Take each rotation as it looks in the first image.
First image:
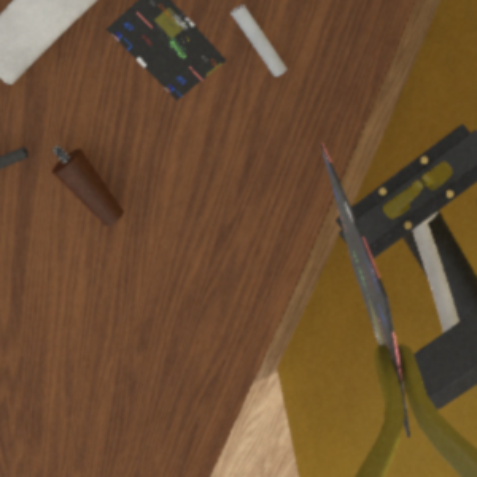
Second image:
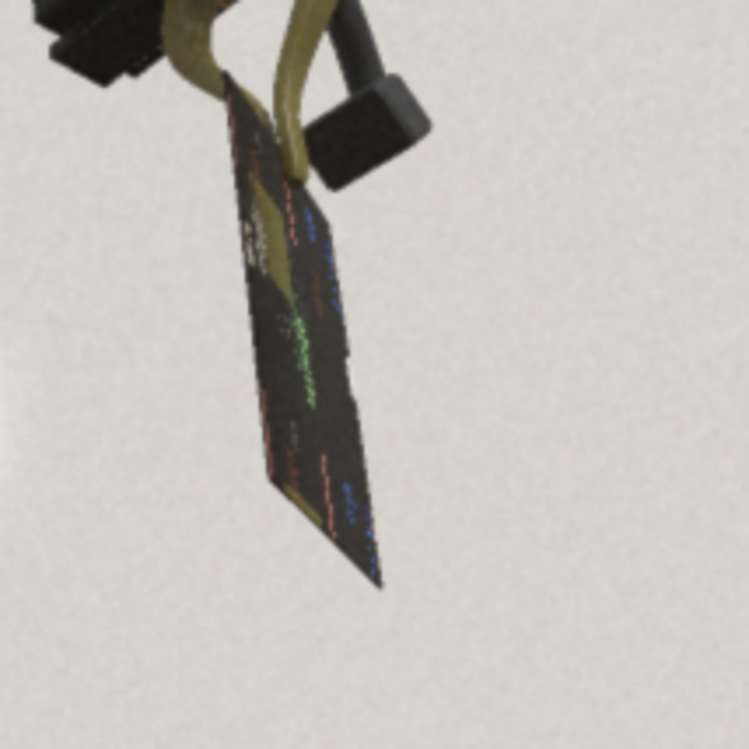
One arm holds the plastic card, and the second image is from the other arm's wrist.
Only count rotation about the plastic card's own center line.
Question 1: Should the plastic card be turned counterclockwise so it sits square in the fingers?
No
